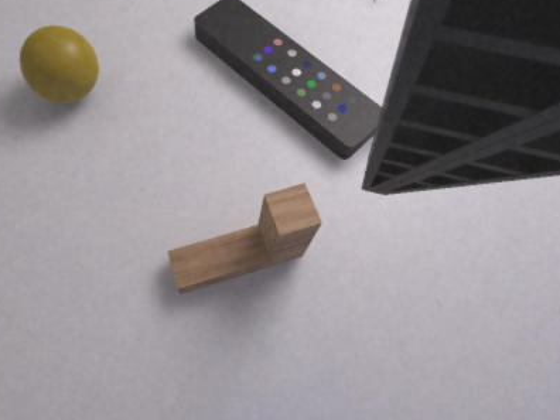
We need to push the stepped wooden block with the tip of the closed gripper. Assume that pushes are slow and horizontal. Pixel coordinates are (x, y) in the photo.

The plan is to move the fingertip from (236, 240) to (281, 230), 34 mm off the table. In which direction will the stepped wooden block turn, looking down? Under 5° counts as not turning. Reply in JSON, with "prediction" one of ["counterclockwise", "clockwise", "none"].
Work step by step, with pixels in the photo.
In the photo, it goes mostly right.
The center of mass is at (258, 241). Projected to the push's height, it's at (259, 235).
The push's line passes through the center of mass.
Pushing right, through the center of mass, slides it with almost no turn.
Answer: {"prediction": "none"}
